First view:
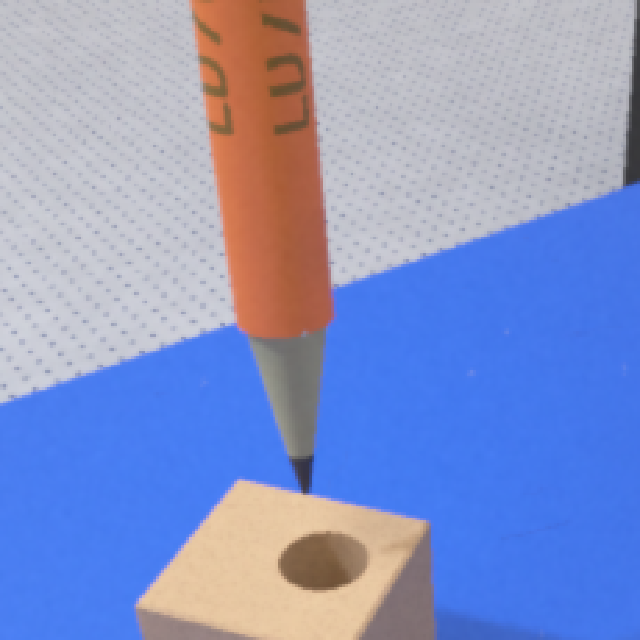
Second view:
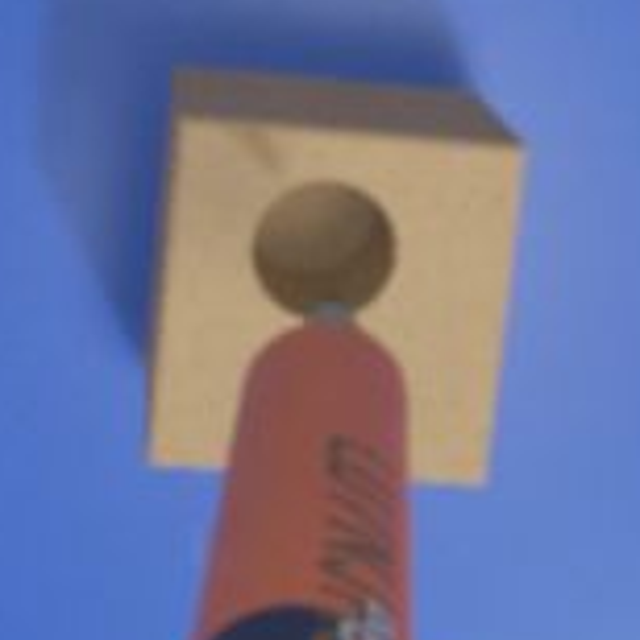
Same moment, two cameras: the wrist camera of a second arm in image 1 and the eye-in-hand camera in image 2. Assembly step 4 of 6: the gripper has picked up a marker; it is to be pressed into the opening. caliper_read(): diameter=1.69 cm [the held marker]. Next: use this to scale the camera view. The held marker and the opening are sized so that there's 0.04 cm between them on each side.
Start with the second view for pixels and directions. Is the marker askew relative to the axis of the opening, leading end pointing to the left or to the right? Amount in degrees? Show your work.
Leading end at [333, 301]
50 mm back along its center line: [319, 456]
If it were straight, that would be at [379, 434]
The difference has a component of 59.7 px to the left
At about 10.65 px/mm, that's 59.7 / 10.65 = 5.6 mm
Its tail end leans asin(5.6 / 50) = 6° that way, so its leading end points to the right
=> 6 deg right
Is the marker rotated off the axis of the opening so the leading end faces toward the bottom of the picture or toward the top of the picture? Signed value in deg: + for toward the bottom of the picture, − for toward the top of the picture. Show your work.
Leading end at [333, 301]
50 mm back along its center line: [319, 456]
If it were straight, that would be at [379, 434]
The difference has a component of 20.6 px toward the bottom of the picture
At about 10.14 px/mm, that's 20.6 / 10.14 = 2.0 mm
Its tail end leans asin(2.0 / 50) = 2° that way, so its leading end points toward the top of the picture
=> -2
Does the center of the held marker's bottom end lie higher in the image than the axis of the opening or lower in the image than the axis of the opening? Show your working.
Leading end at [333, 301], opening at [324, 251]
Gap along the axis ≈ 16.1 mm
Pushed straight in, it lands at [322, 268]
Its miss has a component of 16.9 px toward the bottom of the picture
Scale that way ≈ 7.95 px/mm
Offset = 16.9 / 7.95 = 2.1 mm
=> Lower
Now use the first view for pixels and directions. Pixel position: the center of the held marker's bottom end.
[305, 492]
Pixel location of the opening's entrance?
[323, 560]
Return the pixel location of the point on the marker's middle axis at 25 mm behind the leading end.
[291, 368]
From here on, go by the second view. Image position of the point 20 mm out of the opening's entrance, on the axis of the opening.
[339, 291]
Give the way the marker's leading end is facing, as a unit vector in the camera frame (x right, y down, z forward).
[-0.05, -0.23, 0.97]
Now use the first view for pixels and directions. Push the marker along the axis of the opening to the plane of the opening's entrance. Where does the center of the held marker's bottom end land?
[313, 558]
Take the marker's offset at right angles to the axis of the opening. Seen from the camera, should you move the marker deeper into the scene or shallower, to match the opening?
Shallower
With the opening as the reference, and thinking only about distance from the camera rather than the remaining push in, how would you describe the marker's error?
Further from the camera than the target
